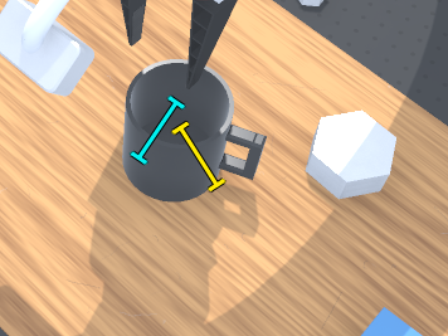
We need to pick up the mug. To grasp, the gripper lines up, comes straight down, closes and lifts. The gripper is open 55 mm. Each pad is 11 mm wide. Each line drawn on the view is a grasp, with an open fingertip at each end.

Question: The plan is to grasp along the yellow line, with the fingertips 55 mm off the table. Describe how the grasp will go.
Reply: It's held firmly, and lifts cleanly.
